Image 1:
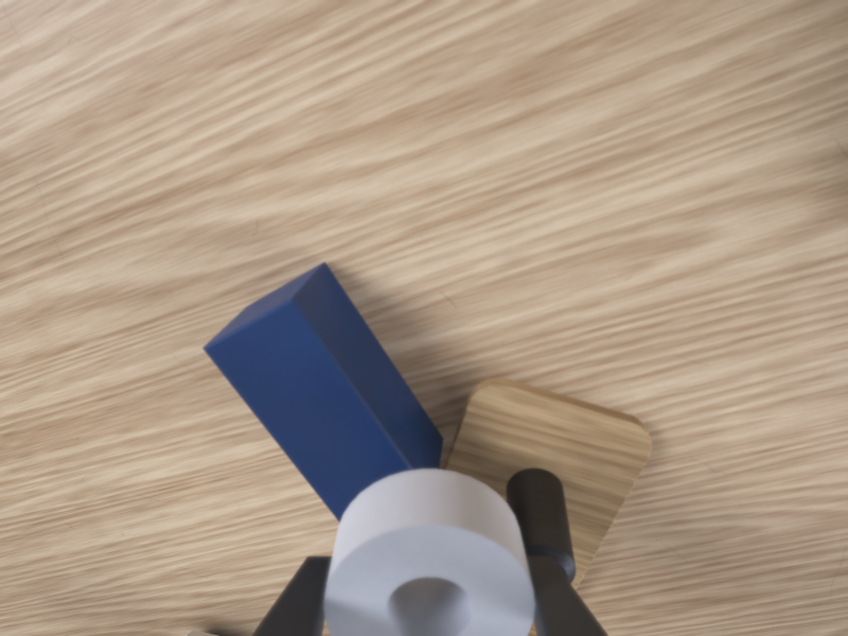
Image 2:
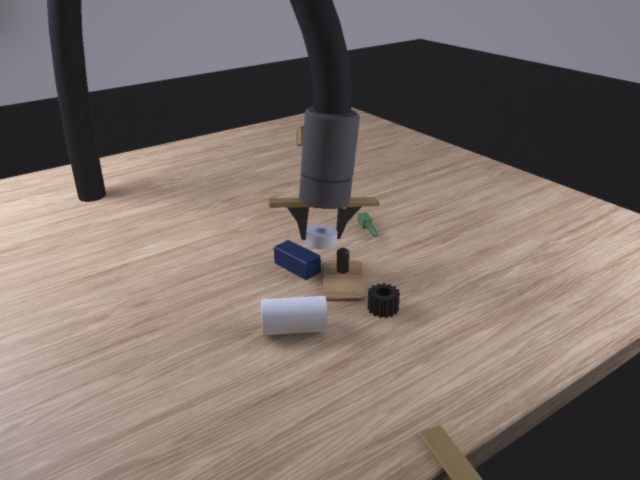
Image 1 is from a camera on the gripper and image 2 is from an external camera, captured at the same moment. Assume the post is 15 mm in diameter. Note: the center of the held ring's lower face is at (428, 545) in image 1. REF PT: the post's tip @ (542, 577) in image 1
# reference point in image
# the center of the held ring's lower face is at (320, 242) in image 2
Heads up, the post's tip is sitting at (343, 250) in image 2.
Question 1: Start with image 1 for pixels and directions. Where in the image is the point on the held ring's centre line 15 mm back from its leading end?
(429, 606)
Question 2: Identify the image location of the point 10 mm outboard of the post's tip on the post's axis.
(545, 617)
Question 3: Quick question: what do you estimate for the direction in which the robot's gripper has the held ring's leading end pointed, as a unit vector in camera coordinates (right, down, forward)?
[0.00, -0.35, 0.94]
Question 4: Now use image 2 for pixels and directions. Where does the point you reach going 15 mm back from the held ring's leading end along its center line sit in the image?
(321, 231)
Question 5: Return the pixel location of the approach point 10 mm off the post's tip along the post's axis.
(343, 242)
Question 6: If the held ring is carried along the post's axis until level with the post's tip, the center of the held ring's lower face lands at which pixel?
(320, 247)
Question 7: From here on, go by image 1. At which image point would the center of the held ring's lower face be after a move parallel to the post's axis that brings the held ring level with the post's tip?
(431, 522)
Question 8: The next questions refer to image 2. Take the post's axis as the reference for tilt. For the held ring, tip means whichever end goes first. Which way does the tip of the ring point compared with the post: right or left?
Left
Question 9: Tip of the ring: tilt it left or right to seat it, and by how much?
Right by 6°
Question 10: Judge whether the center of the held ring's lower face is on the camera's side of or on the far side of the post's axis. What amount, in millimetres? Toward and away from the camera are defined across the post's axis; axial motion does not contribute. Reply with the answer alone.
far side, 6.0 mm
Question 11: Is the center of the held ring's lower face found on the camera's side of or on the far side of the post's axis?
far side
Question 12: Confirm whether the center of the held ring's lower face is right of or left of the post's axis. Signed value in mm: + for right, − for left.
-26.9
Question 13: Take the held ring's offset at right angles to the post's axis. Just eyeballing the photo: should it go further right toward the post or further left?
It should go further right.
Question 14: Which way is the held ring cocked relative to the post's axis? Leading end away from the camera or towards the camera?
towards
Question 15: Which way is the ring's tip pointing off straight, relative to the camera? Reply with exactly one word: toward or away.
toward
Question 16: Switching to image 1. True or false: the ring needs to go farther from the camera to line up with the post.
True
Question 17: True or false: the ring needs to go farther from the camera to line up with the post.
True
